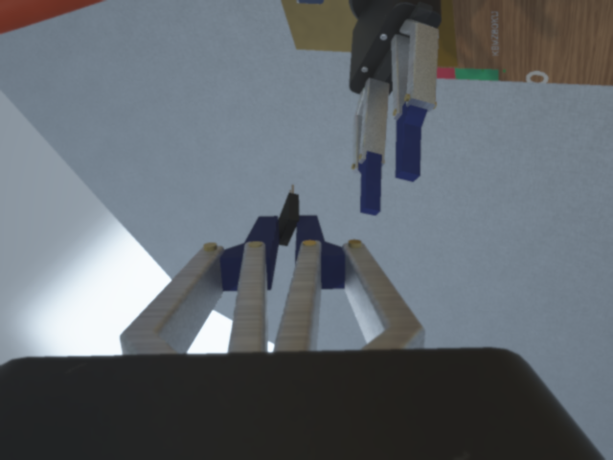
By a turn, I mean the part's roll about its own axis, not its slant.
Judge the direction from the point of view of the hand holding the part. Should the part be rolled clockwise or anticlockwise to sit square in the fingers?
anticlockwise

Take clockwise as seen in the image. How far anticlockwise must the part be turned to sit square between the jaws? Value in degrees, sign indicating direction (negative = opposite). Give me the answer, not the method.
18
